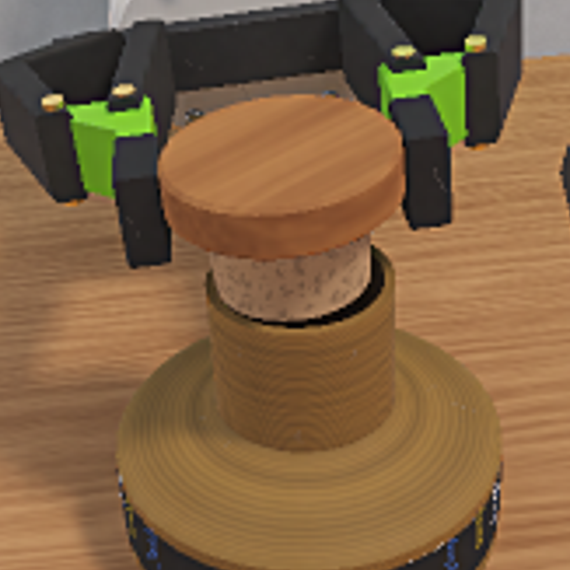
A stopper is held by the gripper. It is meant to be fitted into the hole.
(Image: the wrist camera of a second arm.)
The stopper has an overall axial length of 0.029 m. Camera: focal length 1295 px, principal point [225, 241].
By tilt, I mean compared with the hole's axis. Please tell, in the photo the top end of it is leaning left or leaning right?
left
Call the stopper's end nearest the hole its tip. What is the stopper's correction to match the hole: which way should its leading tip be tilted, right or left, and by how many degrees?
Left, 3 degrees
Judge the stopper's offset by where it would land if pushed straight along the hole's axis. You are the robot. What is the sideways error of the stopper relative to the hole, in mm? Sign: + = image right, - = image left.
-1 mm
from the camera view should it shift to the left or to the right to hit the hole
to the right
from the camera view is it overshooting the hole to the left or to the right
to the left
